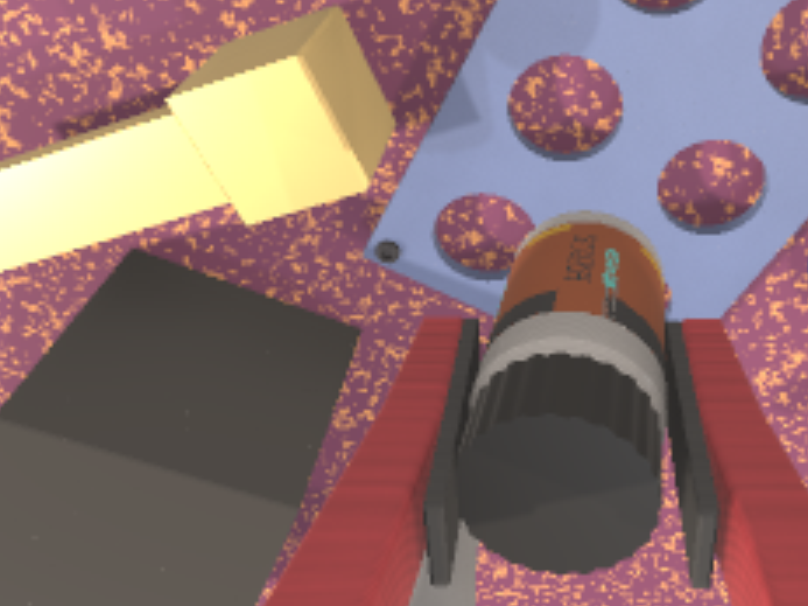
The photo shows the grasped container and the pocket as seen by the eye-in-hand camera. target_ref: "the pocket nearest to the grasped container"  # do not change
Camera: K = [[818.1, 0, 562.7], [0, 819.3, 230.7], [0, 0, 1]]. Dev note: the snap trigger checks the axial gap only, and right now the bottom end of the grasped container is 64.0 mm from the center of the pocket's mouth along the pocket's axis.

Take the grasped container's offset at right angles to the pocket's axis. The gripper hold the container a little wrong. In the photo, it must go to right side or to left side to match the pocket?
Left side
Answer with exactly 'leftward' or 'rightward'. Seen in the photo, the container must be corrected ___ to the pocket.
leftward
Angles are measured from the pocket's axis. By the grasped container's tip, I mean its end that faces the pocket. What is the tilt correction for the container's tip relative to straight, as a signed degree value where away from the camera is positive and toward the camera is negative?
-7°
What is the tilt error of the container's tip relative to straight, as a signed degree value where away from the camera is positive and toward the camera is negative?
+7°
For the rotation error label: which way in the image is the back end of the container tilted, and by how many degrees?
Left, 5°
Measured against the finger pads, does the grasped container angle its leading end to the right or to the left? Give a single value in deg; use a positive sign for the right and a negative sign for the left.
5
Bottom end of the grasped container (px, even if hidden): (588, 273)
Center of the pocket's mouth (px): (565, 110)
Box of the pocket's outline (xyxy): [507, 55, 623, 161]
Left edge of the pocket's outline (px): (507, 109)
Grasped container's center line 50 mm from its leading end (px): (559, 473)
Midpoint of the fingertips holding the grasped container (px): (571, 351)
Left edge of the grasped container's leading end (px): (525, 270)
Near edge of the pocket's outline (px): (565, 54)
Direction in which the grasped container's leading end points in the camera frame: [0.10, -0.44, 0.89]
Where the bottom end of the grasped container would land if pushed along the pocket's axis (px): (587, 118)
